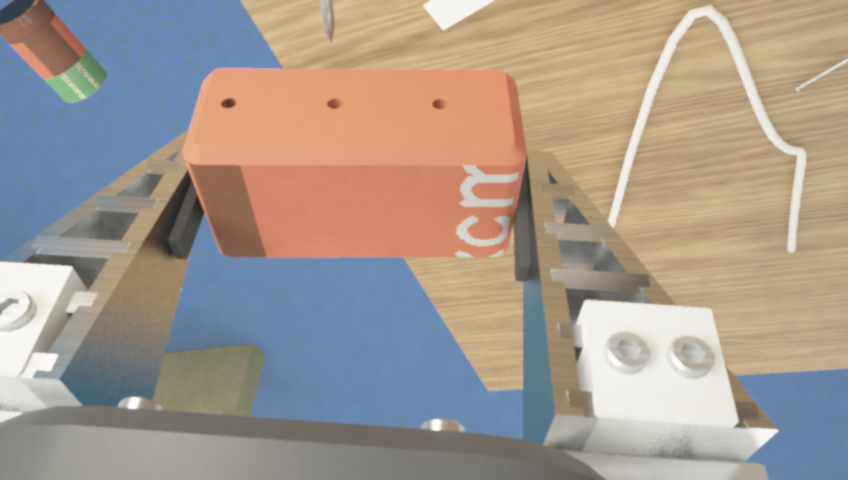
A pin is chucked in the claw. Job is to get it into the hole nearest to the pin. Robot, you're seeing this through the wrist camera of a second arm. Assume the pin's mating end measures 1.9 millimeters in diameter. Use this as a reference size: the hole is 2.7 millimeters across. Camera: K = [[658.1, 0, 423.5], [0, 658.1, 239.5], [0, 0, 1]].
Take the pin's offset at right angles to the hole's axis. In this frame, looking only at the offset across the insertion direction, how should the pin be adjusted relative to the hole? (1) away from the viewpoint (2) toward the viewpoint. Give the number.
2
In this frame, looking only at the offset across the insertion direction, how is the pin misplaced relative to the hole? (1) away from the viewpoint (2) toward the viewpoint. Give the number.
1
